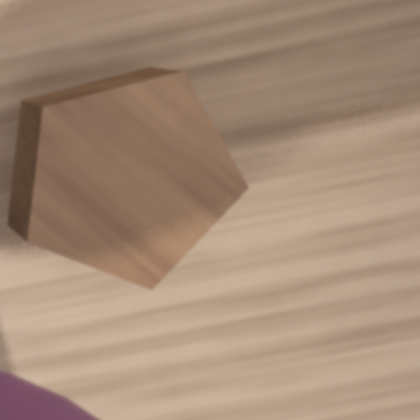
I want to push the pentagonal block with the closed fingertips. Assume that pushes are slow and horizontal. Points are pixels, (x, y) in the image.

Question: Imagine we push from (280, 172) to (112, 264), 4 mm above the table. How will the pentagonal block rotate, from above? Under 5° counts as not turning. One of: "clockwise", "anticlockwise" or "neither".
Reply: clockwise
